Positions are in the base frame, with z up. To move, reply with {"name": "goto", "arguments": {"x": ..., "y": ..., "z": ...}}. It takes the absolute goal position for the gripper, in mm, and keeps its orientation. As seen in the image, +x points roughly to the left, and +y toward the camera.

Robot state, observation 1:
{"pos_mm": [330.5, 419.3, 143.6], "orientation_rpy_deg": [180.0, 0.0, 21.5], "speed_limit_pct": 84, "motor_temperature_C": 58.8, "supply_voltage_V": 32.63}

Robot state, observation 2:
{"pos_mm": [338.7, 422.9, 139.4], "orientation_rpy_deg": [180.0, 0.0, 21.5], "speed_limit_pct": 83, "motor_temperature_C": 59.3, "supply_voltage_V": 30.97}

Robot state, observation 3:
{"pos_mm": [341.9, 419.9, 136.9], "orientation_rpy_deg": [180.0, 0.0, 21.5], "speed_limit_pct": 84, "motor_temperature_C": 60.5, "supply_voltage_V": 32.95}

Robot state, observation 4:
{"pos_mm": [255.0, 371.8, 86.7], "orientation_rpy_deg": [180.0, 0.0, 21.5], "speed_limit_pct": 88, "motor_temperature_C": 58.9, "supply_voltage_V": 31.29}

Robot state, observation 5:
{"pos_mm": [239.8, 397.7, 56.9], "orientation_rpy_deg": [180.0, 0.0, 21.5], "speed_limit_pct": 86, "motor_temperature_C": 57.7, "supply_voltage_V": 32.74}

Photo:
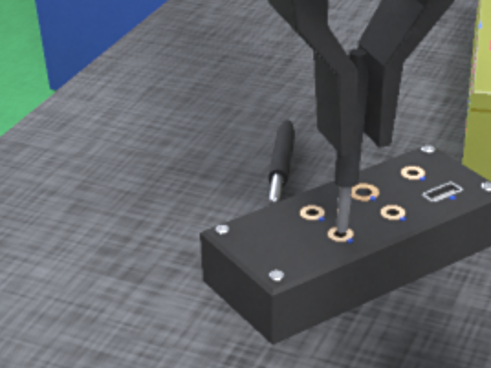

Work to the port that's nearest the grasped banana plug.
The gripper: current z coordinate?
56.9 mm
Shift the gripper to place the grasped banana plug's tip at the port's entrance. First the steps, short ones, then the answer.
Now at [239.8, 397.7, 56.9]
Move by [0.3, -0.9, -1.7]
x: 239.8 + 0.3 = 240.1
y: 397.7 - 0.9 = 396.8
z: 56.9 - 1.7 = 55.2
=> {"name": "goto", "arguments": {"x": 240.1, "y": 396.8, "z": 55.2}}
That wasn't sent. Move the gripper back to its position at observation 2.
{"name": "goto", "arguments": {"x": 338.7, "y": 422.9, "z": 139.4}}
